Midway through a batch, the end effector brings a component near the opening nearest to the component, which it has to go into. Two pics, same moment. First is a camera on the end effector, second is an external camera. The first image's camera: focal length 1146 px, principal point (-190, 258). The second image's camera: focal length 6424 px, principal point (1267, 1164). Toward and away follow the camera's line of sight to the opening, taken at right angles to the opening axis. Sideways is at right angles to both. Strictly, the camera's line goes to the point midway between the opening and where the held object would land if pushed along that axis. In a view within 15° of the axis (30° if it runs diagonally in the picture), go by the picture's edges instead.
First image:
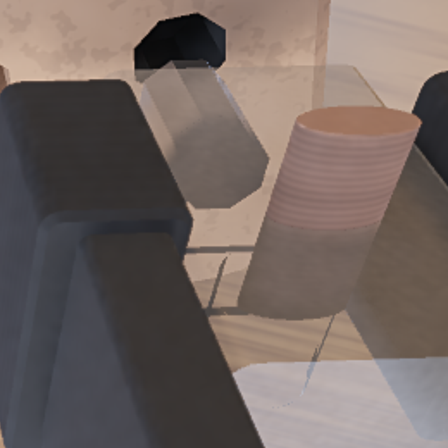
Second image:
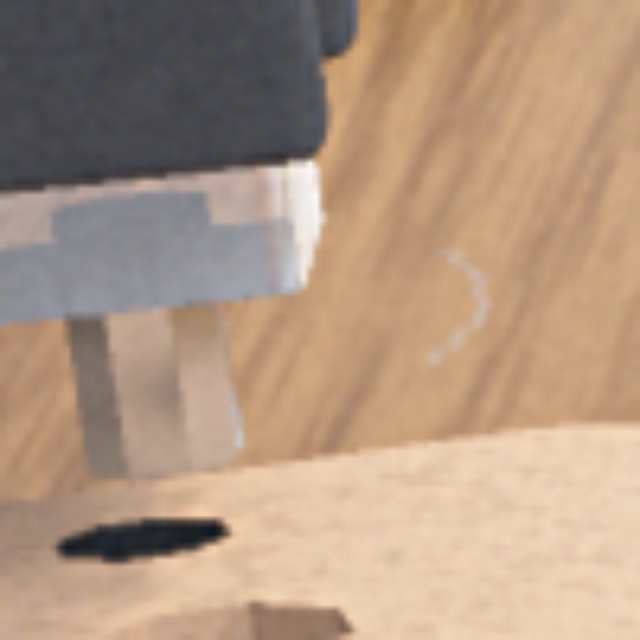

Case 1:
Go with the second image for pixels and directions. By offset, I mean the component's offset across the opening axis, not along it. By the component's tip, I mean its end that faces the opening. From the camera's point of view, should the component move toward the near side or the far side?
Toward the far side.
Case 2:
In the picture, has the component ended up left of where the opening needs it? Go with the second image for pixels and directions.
No
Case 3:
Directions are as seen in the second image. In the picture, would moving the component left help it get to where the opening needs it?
Yes
